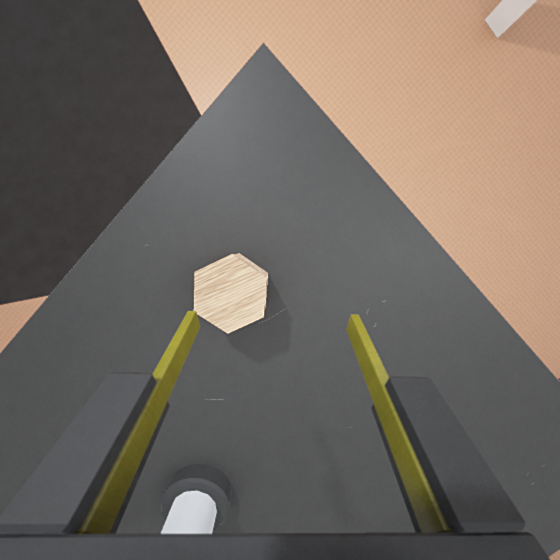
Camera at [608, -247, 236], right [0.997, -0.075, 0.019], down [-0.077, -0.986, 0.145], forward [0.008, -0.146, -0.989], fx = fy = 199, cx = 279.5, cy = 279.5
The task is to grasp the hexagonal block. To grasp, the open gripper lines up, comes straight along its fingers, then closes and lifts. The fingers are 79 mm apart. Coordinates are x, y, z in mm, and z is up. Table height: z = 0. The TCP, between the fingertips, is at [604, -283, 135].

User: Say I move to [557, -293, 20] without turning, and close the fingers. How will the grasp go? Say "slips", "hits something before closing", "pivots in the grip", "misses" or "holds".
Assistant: holds

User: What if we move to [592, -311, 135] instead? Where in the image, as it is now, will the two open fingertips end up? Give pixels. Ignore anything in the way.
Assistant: [184, 369] and [328, 371]

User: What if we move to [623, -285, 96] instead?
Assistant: [246, 301] and [354, 303]
